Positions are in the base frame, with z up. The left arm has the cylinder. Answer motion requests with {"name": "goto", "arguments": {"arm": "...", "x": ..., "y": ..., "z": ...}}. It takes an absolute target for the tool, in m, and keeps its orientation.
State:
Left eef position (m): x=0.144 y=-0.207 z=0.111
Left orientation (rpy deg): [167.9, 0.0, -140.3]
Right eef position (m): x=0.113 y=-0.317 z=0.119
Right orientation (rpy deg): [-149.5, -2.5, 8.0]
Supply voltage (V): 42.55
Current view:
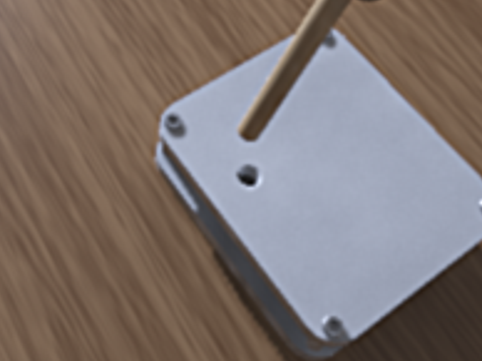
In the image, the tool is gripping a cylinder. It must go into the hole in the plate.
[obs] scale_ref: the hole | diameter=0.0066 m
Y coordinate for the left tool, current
-0.207 m
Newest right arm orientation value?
[-149.5, -2.5, 8.0]
